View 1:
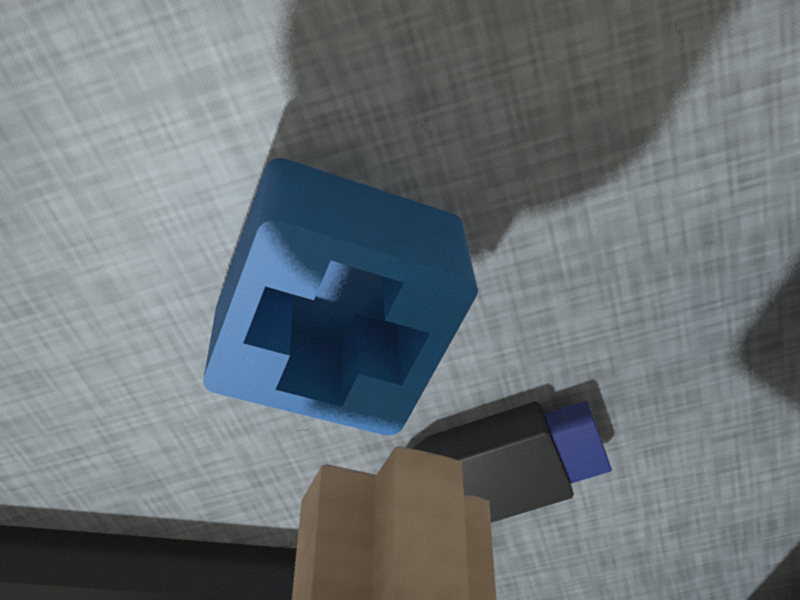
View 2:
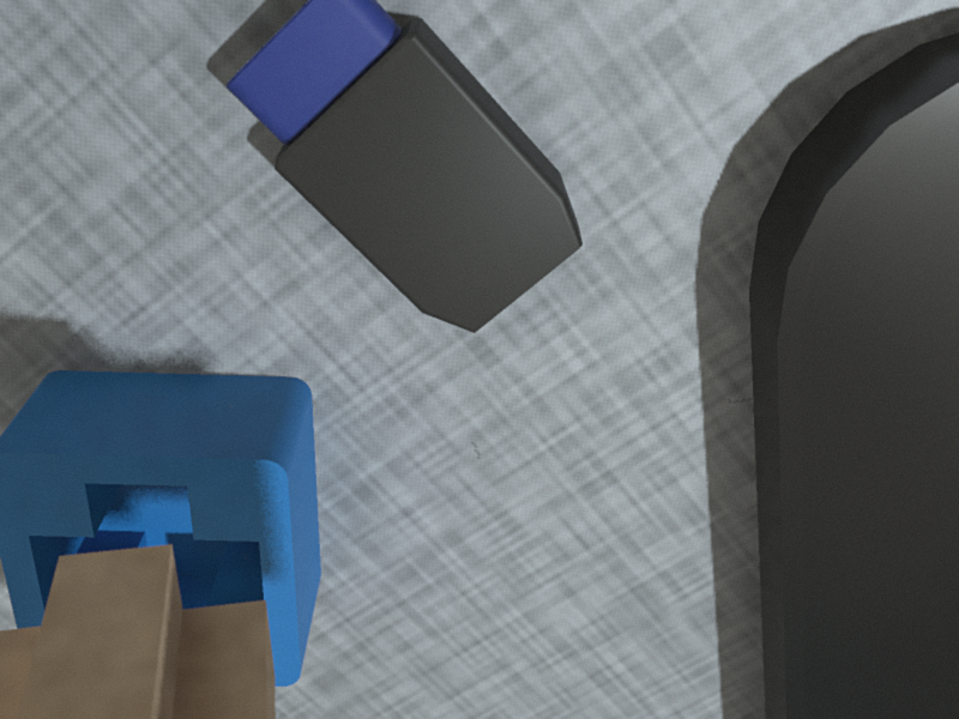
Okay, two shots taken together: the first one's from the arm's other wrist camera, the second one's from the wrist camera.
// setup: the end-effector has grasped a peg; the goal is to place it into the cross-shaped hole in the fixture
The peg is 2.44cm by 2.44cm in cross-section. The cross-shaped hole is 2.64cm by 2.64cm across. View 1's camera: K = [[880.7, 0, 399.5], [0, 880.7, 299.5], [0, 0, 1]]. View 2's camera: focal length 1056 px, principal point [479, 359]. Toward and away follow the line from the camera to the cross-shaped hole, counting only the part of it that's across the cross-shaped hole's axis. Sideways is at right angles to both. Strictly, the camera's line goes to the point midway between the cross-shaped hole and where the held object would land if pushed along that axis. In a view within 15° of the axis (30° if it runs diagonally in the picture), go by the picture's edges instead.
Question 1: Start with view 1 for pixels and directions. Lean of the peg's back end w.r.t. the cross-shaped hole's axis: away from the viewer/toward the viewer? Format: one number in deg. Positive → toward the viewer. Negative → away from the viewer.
-10
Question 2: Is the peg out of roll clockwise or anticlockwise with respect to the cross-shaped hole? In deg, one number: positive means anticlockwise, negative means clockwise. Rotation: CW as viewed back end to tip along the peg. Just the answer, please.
1
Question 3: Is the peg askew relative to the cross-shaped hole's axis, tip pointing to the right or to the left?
Right
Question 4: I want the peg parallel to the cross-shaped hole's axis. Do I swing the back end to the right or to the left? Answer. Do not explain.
Right
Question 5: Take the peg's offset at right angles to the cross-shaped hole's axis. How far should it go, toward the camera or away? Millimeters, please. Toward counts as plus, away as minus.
+10.2 mm
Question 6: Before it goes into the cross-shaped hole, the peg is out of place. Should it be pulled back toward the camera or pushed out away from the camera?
Pulled back
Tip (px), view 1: [395, 493]
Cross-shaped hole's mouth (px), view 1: [336, 338]
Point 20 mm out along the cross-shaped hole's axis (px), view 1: [337, 431]
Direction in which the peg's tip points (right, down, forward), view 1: [0.01, -0.72, 0.69]
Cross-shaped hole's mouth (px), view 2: [149, 577]
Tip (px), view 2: [138, 646]
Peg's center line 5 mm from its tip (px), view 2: [132, 685]
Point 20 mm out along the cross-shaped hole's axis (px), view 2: [94, 707]
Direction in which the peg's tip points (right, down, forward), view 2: [-0.18, -0.47, 0.87]
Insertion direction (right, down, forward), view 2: [0.00, -0.47, 0.88]
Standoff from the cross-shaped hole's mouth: 22.7 mm
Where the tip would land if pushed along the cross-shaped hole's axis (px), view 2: [196, 503]
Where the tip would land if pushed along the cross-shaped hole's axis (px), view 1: [387, 385]
